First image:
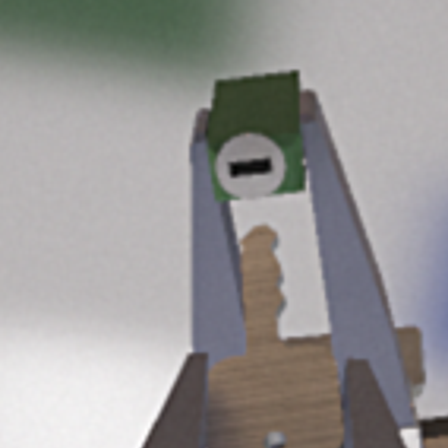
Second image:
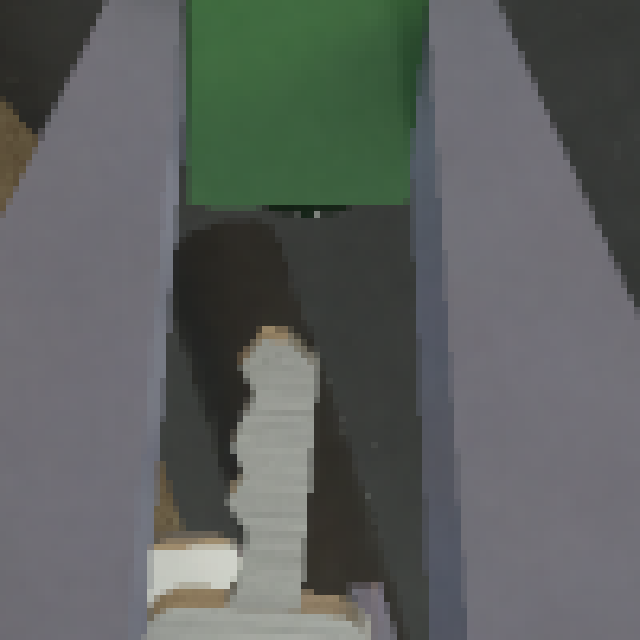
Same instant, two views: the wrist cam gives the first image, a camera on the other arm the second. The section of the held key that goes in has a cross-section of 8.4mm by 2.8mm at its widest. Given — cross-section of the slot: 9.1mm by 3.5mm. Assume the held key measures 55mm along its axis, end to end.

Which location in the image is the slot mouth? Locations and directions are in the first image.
(250, 167)
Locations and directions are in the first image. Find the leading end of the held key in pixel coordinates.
(261, 229)
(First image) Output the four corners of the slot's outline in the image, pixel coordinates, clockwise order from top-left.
(227, 162), (271, 157), (273, 173), (230, 177)
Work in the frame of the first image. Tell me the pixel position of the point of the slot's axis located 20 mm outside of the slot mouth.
(247, 214)
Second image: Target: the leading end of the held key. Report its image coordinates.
(276, 334)
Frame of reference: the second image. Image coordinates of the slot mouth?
(304, 164)
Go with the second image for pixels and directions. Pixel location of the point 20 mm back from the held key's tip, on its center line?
(265, 511)
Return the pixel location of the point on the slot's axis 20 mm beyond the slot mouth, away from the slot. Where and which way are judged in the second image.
(295, 316)
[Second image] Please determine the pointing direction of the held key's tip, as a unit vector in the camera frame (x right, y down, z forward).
[0.04, -0.92, -0.39]
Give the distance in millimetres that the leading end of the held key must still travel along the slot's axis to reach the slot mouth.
18 mm
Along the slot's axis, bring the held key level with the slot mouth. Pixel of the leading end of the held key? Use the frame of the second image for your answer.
(282, 197)
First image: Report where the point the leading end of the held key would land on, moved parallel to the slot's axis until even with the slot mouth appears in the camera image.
(263, 186)
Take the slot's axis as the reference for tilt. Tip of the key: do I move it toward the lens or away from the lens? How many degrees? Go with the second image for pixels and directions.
Toward the lens, 19.0°
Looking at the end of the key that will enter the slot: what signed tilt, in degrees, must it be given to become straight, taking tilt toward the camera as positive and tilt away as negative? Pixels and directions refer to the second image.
19.0°
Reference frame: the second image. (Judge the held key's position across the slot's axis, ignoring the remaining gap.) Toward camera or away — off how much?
5 mm toward the camera.
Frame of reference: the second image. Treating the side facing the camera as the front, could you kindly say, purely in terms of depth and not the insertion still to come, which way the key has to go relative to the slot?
Toward the back
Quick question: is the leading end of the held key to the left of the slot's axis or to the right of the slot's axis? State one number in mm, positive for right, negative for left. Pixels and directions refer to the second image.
-2
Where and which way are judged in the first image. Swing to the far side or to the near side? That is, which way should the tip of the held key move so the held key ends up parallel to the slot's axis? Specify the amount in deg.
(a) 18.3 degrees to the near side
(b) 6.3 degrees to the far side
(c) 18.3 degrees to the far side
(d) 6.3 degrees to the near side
c
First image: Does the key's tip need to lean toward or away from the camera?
It needs to lean away from the camera.
